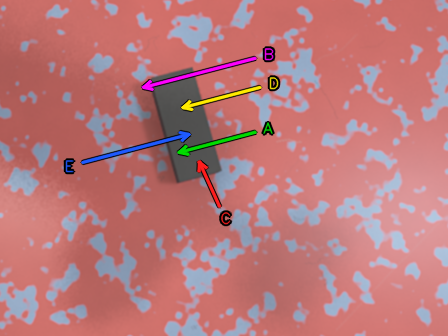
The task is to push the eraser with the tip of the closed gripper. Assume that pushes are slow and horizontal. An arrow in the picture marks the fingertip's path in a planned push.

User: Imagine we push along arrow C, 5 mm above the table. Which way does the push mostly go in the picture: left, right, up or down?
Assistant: up

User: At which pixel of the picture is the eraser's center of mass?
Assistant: [184, 126]

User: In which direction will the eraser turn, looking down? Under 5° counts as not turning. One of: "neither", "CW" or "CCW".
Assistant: neither
